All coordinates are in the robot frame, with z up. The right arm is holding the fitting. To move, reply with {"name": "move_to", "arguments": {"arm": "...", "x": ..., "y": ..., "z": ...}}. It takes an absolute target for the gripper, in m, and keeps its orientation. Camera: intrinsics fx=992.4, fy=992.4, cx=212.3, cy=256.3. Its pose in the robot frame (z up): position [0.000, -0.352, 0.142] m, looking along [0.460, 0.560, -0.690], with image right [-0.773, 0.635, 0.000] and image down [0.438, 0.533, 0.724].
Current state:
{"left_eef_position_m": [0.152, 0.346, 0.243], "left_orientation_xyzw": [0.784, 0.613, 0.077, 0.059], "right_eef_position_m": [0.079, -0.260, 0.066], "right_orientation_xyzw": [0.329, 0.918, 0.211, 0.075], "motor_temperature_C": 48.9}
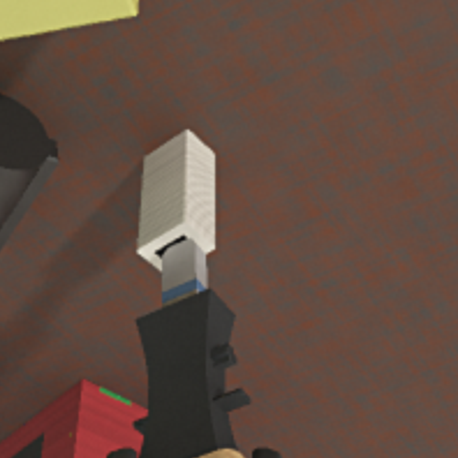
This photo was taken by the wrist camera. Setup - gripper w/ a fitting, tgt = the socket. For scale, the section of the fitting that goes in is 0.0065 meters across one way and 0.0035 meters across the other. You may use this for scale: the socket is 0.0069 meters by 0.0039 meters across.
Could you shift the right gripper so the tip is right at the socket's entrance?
{"name": "move_to", "arguments": {"arm": "right", "x": 0.081, "y": -0.260, "z": 0.066}}
